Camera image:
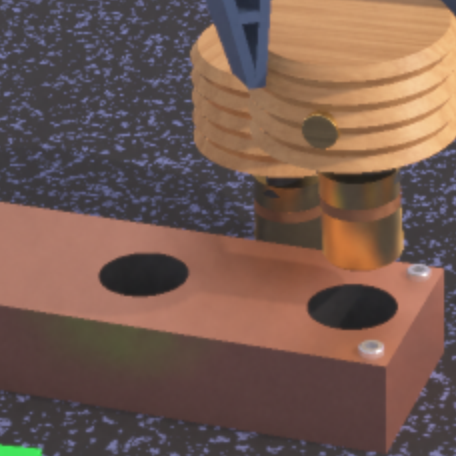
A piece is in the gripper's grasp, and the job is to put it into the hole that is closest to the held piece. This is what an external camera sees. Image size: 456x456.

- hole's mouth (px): [352, 306]
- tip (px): [363, 251]
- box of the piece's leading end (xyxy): [325, 232, 401, 271]
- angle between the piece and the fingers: 5°
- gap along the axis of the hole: 12.5 mm
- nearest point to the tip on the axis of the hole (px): [352, 264]
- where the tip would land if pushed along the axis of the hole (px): [363, 293]
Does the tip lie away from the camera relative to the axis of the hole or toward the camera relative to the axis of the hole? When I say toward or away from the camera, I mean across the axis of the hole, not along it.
away
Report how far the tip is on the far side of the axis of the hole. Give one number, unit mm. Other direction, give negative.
6.6
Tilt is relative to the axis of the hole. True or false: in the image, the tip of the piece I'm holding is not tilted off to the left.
True
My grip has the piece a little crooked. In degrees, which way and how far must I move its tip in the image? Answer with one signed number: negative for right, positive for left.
2°
